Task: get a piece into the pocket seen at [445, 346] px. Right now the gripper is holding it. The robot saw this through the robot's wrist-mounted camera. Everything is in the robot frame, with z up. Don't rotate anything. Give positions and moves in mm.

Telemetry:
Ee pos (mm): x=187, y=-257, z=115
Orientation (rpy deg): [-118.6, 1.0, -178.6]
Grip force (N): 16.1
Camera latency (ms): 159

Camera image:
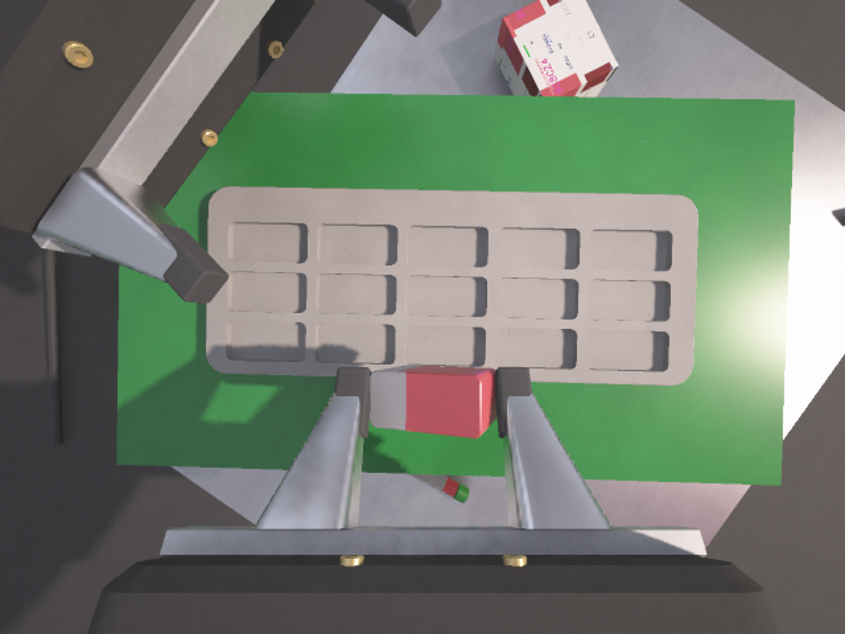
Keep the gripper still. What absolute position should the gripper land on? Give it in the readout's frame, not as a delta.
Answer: x=187, y=-257, z=115
